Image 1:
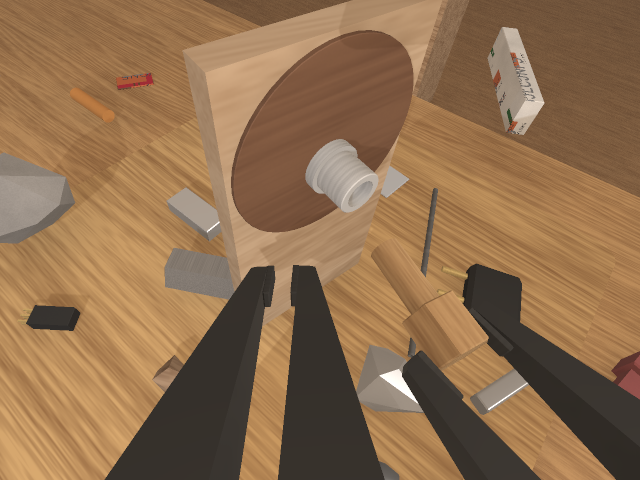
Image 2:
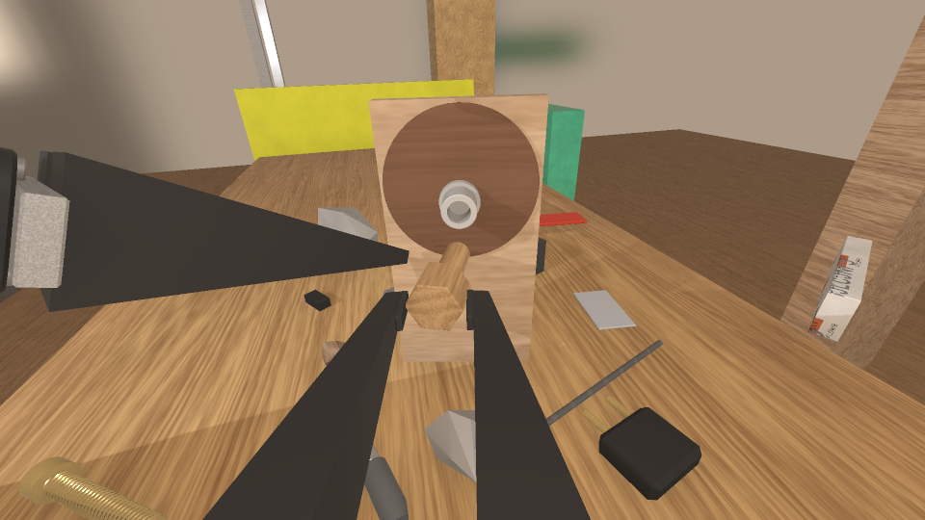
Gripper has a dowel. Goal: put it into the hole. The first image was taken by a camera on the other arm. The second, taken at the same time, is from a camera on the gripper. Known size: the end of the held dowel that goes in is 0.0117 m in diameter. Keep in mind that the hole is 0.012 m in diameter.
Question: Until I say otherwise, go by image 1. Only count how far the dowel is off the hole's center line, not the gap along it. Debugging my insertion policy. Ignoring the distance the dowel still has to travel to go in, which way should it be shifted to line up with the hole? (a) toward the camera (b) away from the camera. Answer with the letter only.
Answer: a

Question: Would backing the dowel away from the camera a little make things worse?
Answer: Yes

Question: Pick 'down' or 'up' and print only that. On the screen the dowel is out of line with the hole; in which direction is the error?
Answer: down

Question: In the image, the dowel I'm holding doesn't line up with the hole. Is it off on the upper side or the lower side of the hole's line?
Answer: lower

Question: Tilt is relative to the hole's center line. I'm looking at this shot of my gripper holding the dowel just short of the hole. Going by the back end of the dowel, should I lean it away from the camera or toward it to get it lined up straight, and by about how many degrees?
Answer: Away from the camera, 5°

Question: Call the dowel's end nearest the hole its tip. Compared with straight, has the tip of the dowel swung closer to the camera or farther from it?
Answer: farther
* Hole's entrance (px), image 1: [360, 194]
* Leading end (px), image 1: [384, 248]
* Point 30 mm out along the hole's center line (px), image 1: [419, 249]
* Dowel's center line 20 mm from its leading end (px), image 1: [415, 291]
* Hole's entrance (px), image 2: [458, 212]
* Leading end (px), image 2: [457, 253]
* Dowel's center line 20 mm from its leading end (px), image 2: [448, 274]
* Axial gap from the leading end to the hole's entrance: 1.8 cm
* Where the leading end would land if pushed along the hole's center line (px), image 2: [458, 237]
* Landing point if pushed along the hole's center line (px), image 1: [353, 218]

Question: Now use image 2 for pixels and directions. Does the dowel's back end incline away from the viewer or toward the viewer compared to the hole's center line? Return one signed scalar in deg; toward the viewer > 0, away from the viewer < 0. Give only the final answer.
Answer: -2

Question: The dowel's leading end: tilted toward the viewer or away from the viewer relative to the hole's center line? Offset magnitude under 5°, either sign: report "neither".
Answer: neither
